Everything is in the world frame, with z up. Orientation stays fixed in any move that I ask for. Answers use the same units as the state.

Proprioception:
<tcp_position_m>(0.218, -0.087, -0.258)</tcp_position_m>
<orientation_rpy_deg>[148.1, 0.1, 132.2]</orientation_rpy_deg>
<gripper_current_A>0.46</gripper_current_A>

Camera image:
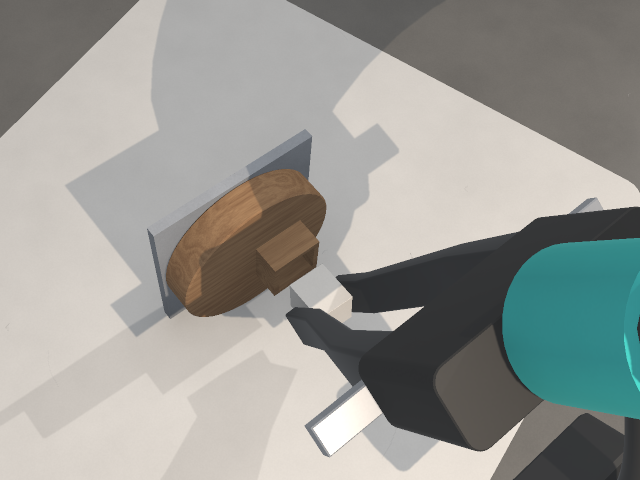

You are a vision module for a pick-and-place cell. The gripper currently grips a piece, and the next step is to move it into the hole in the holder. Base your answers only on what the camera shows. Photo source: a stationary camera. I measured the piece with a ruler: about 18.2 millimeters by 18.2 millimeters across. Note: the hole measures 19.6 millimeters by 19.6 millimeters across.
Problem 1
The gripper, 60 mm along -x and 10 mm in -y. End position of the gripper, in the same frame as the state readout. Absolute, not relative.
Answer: (0.158, -0.097, -0.258)
